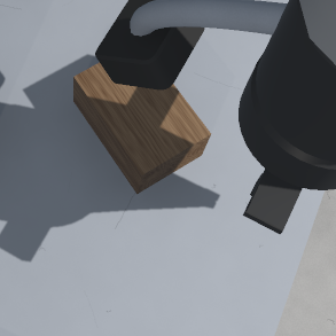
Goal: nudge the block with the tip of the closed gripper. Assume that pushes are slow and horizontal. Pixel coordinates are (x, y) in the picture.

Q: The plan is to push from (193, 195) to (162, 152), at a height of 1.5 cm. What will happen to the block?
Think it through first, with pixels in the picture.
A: In the picture, it goes mostly up.
The center of mass is at (138, 116).
The push's line passes through the center of mass.
Pushing up, through the center of mass, slides it with almost no turn.
Answer: It slides along with almost no turn.
